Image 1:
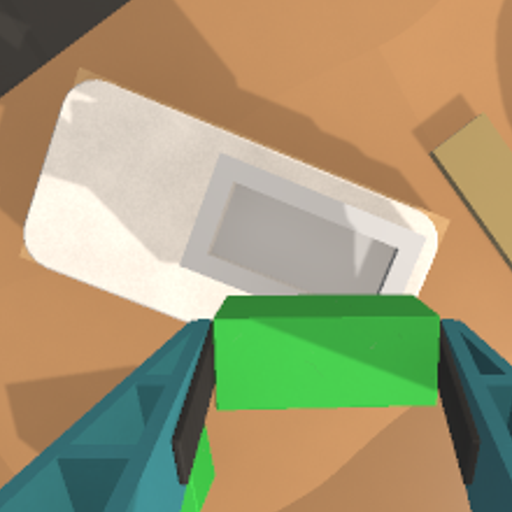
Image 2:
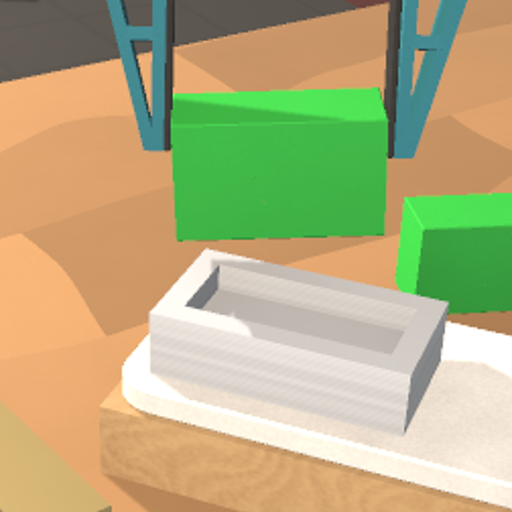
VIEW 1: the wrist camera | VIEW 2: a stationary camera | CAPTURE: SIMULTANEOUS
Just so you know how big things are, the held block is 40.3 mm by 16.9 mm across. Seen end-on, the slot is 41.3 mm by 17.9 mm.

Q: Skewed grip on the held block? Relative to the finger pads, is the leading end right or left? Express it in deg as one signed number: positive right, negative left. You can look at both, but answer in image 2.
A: 4
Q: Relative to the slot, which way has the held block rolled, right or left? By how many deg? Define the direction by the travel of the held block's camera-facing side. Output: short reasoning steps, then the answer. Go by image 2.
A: Across its leading end, its midline runs from (177, 222) to (380, 217)
Matched to the slot, that would run from (185, 206) to (376, 234)
So it's rolled about 22° right
Answer: Right, 22°
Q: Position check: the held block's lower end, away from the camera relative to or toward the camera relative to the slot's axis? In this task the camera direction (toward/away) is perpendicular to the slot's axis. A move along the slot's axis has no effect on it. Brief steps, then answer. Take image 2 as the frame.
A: Leading end at (278, 220), slot at (301, 307)
Gap along the axis ≈ 9.8 mm
Pushed straight in, it lands at (276, 263)
Its miss has a component of 42.6 px away from the camera
Scale that way ≈ 2.53 px/mm
Offset = 42.6 / 2.53 = 16.8 mm
Answer: Away
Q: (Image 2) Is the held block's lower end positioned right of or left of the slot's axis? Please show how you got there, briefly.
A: Leading end at (278, 220), slot at (301, 307)
Gap along the axis ≈ 9.8 mm
Pushed straight in, it lands at (276, 263)
Its miss has a component of 27.6 px left
Scale that way ≈ 5.06 px/mm
Offset = 27.6 / 5.06 = 5.5 mm
Answer: Left
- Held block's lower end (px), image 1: (320, 332)
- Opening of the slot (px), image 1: (302, 251)
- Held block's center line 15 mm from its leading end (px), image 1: (324, 350)
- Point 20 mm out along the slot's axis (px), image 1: (298, 258)
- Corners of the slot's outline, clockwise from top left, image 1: (233, 181), (399, 248), (369, 318), (206, 254)
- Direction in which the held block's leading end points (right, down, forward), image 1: [-0.06, -0.18, 0.98]
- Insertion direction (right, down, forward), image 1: [0.00, -0.16, 0.99]
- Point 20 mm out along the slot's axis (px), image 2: (307, 214)
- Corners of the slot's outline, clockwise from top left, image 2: (219, 264), (417, 308), (391, 354), (184, 306)
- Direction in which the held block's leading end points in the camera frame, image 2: [0.03, 0.86, 0.52]
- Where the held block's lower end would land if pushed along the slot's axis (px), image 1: (320, 323)
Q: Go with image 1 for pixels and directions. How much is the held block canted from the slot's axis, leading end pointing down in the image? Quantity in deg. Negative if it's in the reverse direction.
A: -2
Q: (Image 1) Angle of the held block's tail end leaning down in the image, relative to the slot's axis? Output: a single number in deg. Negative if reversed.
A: 2
